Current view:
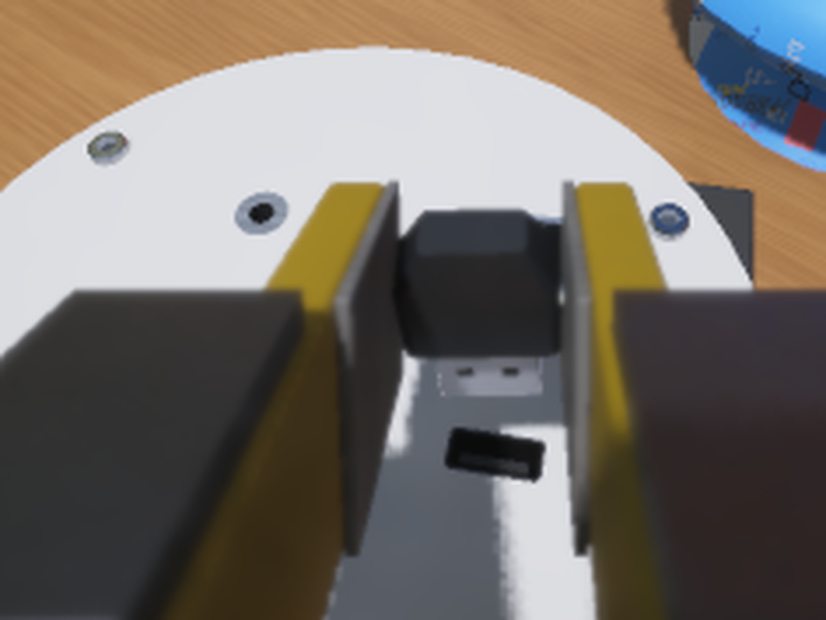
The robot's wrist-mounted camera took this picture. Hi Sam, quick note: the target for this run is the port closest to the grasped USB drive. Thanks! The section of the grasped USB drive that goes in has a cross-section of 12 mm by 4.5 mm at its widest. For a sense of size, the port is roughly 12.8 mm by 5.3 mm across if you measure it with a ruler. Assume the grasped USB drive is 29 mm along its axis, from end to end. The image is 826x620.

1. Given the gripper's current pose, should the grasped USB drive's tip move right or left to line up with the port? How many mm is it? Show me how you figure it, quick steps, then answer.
Leading end at (491,379), port at (495,454)
Gap along the axis ≈ 21.6 mm
Pushed straight in, it lands at (495,454)
Its miss has a component of 0.7 px right
Scale that way ≈ 7.29 px/mm
Offset = 0.7 / 7.29 = 0.1 mm
So: 0.1 mm left

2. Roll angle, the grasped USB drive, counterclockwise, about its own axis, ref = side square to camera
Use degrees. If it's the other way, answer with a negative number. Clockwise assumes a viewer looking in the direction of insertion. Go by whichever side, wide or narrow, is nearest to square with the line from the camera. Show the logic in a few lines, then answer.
Across its leading end, its midline runs from (442,380) to (541,378)
Square to the camera, that would run from (442,387) to (540,372)
So it's rolled about 8° clockwise
So: -8

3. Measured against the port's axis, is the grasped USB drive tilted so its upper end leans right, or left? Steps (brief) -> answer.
Leading end at (491,379)
20 mm back along its center line: (479,284)
If it were straight, that would be at (487,291)
The difference has a component of 7.7 px left
At about 9.29 px/mm, that's 7.7 / 9.29 = 0.8 mm
Its upper end leans asin(0.8 / 20) = 2° that way, so its leading end points right
So: left

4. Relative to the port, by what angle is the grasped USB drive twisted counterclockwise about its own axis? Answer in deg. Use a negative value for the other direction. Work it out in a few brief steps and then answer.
Across its leading end, its midline runs from (442,380) to (541,378)
Matched to the port, that would run from (444,373) to (540,385)
So it's rolled about 9° counterclockwise
So: 9

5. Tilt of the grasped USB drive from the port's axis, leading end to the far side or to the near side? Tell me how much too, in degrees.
3° to the near side

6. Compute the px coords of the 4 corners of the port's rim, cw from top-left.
(453,428), (544,443), (538,480), (445,465)

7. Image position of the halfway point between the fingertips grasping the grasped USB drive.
(481,277)
